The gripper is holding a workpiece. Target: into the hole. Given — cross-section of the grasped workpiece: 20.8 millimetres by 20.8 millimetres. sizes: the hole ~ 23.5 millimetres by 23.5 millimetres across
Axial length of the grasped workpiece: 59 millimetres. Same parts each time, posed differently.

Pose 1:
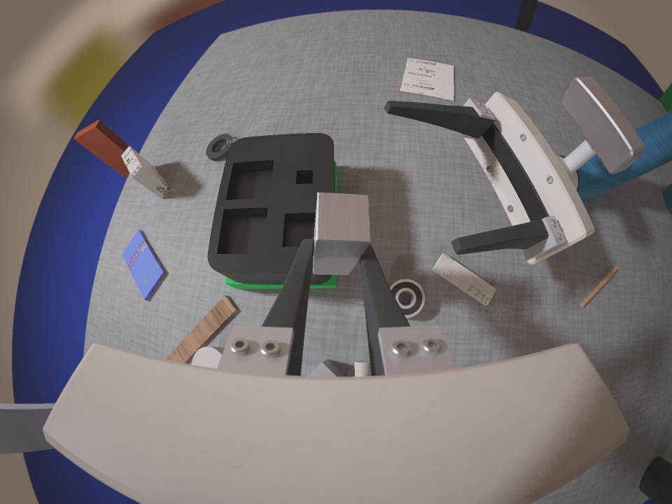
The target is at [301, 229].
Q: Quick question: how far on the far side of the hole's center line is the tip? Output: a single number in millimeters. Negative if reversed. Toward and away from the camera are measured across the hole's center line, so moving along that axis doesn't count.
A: -23.7
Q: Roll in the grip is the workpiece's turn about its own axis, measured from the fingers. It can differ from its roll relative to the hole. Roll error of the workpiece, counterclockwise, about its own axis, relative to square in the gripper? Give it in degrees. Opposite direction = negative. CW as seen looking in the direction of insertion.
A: 0
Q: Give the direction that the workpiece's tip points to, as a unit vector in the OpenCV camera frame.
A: [-0.10, 0.30, 0.95]

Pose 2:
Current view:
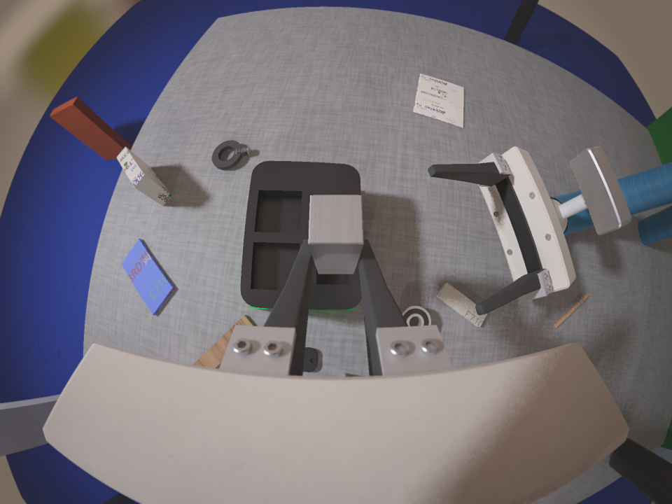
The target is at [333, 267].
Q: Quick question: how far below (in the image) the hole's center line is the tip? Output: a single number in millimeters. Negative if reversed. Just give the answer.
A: -2.5
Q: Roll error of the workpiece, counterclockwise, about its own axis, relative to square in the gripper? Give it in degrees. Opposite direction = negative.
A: 0
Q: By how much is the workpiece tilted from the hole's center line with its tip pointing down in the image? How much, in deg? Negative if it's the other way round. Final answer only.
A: 3
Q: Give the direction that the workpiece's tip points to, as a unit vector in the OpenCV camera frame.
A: [0.00, 0.27, 0.96]

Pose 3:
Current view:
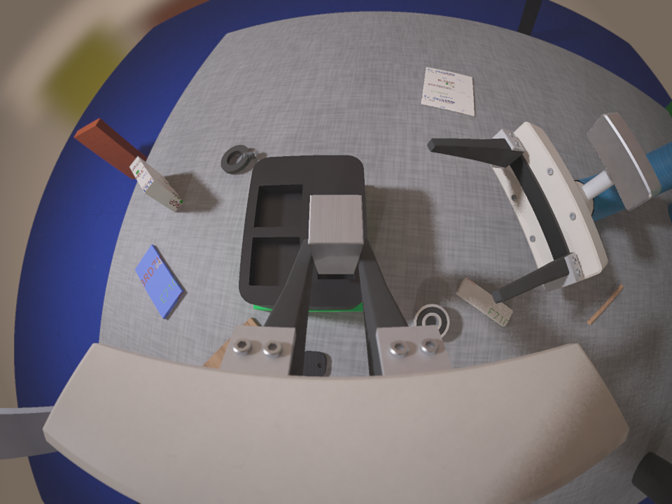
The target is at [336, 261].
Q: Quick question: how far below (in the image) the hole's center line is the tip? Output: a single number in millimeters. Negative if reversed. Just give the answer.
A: 0.0
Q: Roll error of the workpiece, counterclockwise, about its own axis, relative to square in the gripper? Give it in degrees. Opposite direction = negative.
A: 0
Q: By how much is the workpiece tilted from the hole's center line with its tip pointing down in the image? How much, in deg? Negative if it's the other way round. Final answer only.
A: 0
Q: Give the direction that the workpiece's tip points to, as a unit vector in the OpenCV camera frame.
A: [0.00, 0.27, 0.96]

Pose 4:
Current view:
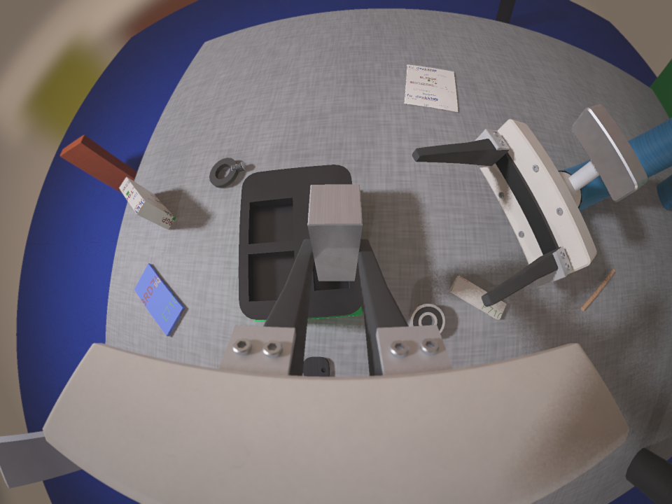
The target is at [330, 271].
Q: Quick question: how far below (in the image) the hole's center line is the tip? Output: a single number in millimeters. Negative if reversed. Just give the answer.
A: -0.8
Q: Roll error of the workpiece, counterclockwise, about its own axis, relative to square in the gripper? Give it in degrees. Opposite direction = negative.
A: 0
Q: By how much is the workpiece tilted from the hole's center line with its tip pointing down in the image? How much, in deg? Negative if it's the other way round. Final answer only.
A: 13
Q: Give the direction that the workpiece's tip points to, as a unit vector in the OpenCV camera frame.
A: [0.01, 0.46, 0.89]

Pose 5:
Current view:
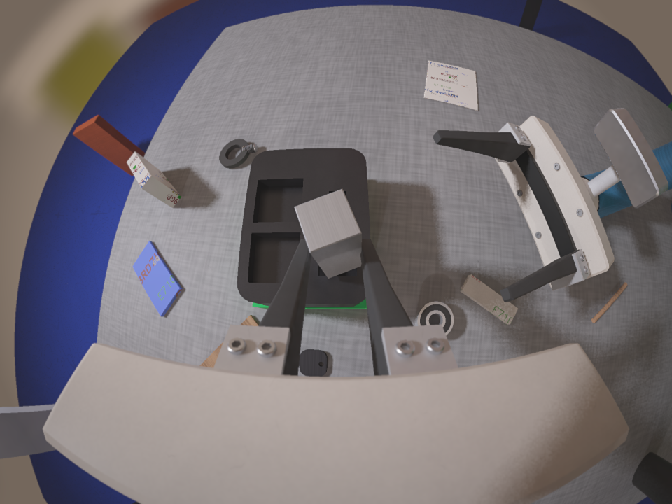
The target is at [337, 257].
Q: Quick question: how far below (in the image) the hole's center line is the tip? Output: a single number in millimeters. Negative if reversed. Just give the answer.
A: 0.6
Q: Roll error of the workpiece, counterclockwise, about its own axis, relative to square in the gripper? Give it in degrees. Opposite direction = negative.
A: 20
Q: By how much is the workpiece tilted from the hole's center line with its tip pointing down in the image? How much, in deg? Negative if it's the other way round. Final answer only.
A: 0
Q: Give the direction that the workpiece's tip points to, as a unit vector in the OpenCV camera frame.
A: [0.09, 0.26, 0.96]
